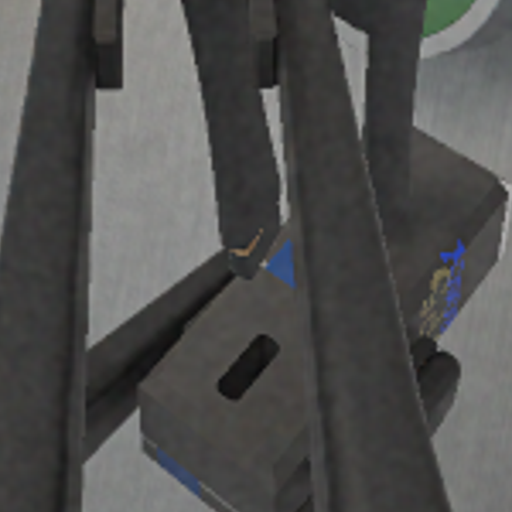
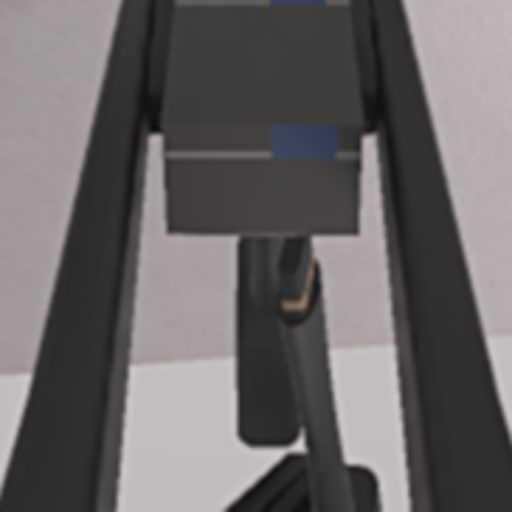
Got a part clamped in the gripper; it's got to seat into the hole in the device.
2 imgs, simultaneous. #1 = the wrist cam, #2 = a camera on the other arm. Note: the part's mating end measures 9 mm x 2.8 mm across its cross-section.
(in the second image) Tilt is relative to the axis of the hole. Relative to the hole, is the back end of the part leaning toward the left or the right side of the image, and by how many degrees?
Toward the right side, 7.2 degrees
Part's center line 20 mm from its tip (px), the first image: (237, 128)
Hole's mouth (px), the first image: (248, 366)
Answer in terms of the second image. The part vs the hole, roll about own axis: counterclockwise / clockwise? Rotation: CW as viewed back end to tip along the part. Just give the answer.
Counterclockwise
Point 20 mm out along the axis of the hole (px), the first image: (249, 263)
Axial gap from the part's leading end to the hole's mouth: 14.2 mm
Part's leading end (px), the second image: (293, 246)
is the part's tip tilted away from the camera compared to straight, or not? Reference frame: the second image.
yes
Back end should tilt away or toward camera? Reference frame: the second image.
away
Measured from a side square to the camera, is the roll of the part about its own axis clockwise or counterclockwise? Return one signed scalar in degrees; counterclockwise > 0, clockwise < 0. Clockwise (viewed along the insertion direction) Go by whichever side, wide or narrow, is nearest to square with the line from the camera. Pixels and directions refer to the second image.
16.1
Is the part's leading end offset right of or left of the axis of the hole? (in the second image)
Right
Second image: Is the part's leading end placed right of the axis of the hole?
Yes
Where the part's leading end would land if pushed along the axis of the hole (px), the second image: (294, 152)
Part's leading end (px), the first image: (257, 249)
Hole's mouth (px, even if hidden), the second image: (270, 184)
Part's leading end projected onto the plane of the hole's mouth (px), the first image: (256, 321)
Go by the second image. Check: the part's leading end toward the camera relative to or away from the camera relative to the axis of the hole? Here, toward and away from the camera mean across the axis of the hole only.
Away
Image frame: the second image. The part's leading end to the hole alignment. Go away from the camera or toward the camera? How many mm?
5.4 mm toward
